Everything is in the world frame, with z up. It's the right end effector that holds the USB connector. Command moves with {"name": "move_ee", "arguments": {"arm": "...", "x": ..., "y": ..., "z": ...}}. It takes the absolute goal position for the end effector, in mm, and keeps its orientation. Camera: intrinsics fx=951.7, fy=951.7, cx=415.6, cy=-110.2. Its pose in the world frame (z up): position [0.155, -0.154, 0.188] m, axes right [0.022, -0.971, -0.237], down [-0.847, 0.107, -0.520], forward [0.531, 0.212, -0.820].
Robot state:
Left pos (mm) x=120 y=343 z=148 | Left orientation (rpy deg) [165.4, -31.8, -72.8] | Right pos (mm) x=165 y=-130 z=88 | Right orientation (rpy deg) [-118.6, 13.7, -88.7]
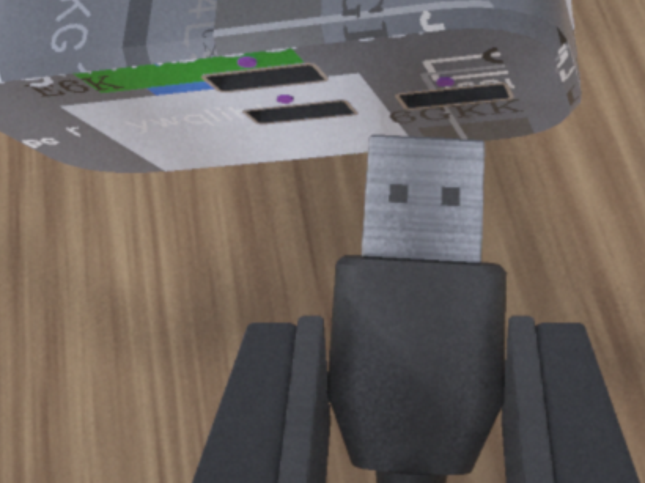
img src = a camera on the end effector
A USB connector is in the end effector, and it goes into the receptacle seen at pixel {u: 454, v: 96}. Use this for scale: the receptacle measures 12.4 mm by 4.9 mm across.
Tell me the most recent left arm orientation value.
[165.4, -31.8, -72.8]
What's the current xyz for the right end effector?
x=165 y=-130 z=88
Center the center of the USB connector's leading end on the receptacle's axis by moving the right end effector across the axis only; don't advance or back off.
{"name": "move_ee", "arguments": {"arm": "right", "x": 165, "y": -131, "z": 79}}
